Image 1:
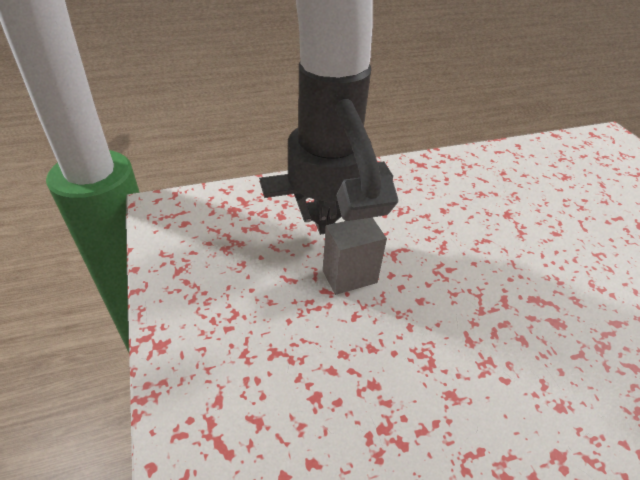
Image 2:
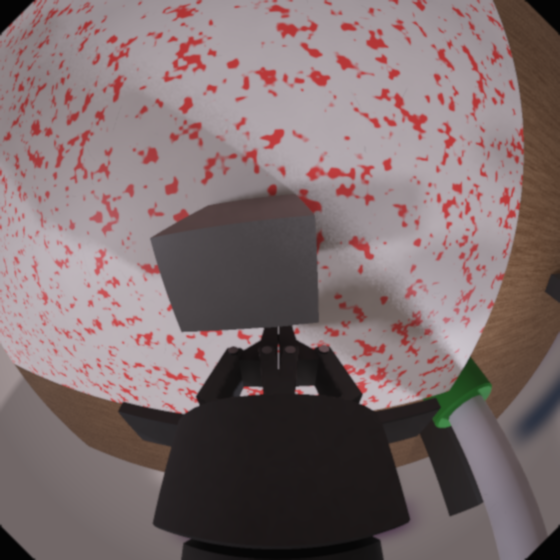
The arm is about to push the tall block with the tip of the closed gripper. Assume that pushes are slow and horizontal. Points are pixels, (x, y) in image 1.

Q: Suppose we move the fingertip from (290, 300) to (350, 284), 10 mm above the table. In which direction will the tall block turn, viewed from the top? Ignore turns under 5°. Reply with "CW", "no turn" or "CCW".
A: CCW

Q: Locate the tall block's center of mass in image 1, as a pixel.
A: (352, 255)
